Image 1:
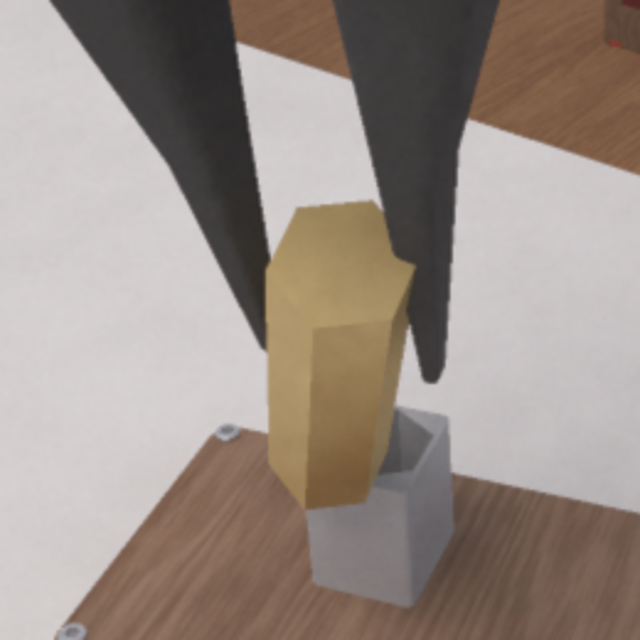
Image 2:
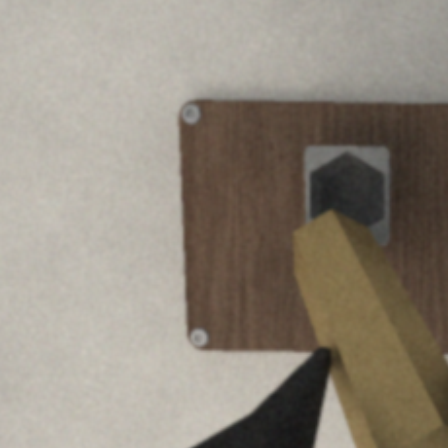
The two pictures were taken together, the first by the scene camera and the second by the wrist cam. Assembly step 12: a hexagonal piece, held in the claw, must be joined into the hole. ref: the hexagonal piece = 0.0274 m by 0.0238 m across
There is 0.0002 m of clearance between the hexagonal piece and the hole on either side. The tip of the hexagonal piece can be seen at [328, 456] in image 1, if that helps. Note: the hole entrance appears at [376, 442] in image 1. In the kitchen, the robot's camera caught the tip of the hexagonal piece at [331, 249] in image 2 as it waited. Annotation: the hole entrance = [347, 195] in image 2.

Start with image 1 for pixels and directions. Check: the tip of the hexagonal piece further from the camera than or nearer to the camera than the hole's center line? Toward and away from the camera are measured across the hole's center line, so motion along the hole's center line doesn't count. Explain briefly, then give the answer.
Leading end at [328, 456], hole at [376, 442]
Gap along the axis ≈ 7.8 mm
Pushed straight in, it lands at [330, 483]
Its miss has a component of 36.8 px nearer to the camera
Scale that way ≈ 2.68 px/mm
Offset = 36.8 / 2.68 = 13.7 mm
=> nearer

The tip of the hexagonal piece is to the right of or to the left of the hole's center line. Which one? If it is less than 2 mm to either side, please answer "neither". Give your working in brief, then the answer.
Leading end at [328, 456], hole at [376, 442]
Gap along the axis ≈ 7.8 mm
Pushed straight in, it lands at [330, 483]
Its miss has a component of 49.1 px to the left
Scale that way ≈ 4.26 px/mm
Offset = 49.1 / 4.26 = 11.5 mm
=> left

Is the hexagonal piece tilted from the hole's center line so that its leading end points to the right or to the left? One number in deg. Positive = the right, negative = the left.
-4

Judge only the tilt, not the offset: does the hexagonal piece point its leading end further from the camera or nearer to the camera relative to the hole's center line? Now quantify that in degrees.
further, 32 degrees
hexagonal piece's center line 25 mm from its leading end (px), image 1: [331, 417]
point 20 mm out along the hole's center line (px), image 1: [371, 374]
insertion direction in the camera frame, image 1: [0.07, 0.86, 0.50]
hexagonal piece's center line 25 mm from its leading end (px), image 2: [349, 289]
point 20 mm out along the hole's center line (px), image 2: [341, 189]
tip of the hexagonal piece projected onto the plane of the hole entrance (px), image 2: [333, 250]
